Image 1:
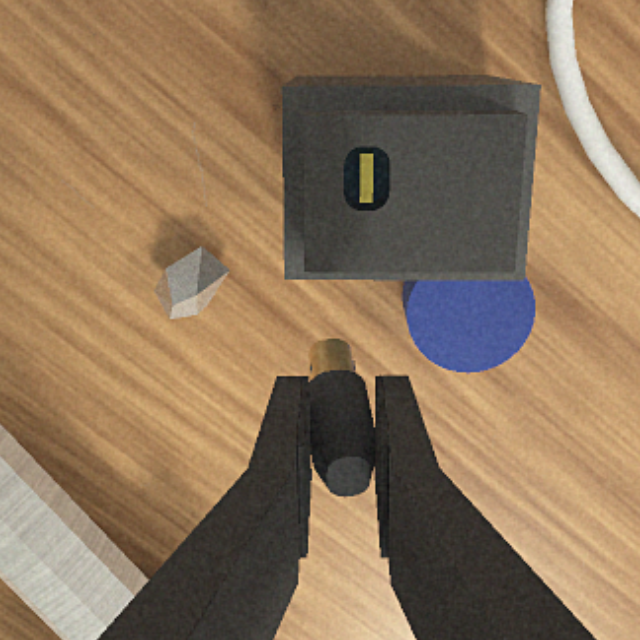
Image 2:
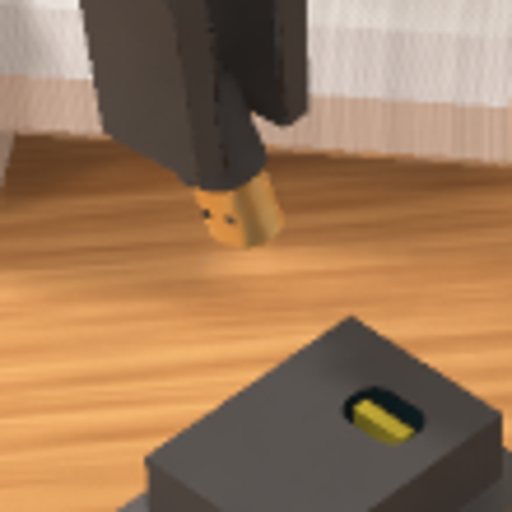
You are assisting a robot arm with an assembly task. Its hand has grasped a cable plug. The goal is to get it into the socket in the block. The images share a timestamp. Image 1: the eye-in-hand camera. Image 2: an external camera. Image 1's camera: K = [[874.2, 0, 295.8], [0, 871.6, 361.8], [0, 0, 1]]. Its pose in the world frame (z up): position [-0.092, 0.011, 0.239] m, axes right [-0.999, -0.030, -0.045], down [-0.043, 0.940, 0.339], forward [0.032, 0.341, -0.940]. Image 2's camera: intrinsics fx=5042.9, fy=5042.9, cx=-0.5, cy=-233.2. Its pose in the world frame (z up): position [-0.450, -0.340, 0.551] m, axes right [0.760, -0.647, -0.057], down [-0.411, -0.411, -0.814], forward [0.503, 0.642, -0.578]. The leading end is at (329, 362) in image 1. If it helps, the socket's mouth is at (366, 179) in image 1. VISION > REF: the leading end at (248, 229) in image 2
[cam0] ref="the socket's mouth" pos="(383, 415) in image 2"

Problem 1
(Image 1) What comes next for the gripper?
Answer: Tilt the cable plug's rear end 7° left and 19° up in the image, pivoting on its leading end. Move the cable plug 0.0063 m right and 0.0325 m up in the image. Then push it straight in.
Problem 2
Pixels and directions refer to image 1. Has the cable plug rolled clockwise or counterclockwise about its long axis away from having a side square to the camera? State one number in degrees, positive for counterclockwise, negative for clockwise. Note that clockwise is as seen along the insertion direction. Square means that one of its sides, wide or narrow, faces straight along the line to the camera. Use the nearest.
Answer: -7
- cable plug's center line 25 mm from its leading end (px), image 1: (345, 456)
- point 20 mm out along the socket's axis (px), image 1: (370, 196)
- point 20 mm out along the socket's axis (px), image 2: (381, 305)
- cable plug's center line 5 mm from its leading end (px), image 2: (236, 200)
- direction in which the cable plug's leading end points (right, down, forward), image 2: [0.35, 0.84, 0.40]
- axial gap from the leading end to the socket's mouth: 0.0102 m
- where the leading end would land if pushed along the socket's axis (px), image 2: (250, 284)
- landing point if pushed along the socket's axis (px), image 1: (330, 344)
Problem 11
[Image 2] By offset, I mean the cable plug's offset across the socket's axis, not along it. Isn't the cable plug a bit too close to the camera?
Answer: No
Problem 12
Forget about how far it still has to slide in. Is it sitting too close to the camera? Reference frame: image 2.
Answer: No
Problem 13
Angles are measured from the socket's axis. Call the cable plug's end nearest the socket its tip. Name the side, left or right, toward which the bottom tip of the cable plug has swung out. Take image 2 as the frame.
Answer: right
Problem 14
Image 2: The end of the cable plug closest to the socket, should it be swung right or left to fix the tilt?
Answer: It should be swung left.
